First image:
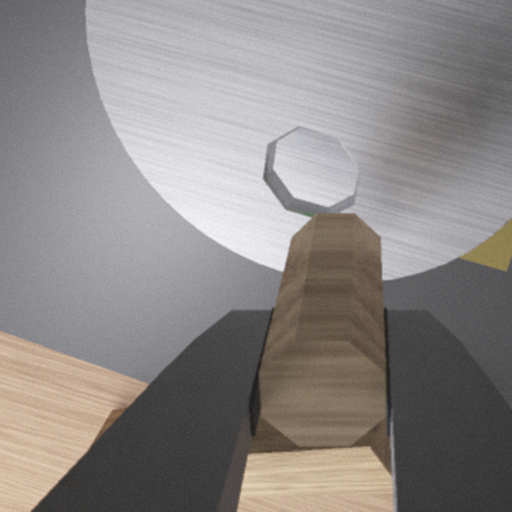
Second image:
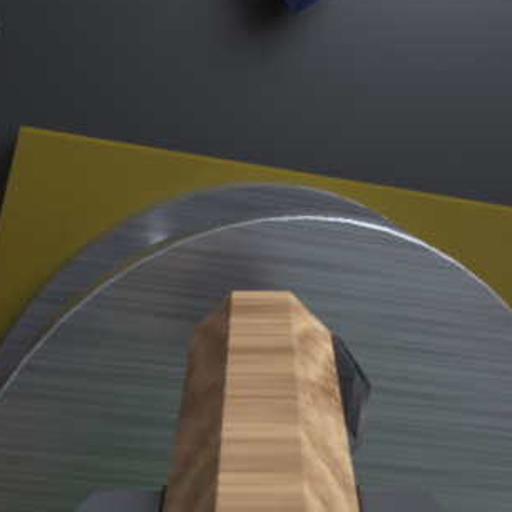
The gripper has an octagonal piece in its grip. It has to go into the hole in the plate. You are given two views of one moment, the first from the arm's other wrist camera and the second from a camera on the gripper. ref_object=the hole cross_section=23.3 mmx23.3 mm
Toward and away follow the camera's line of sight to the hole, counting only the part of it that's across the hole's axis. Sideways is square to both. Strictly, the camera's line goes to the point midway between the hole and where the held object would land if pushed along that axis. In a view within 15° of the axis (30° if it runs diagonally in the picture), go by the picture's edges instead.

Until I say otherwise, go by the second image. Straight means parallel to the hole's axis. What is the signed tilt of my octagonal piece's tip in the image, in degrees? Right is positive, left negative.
15°
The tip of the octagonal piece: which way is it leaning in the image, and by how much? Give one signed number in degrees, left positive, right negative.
-15°
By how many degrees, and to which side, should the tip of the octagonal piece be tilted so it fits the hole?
15° to the left
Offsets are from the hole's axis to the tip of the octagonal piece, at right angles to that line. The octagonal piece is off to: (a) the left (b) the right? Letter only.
a
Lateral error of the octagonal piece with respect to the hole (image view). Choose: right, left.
Left
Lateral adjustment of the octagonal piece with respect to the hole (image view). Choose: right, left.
Right
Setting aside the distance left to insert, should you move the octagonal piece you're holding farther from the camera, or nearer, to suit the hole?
Farther
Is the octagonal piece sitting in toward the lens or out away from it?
in
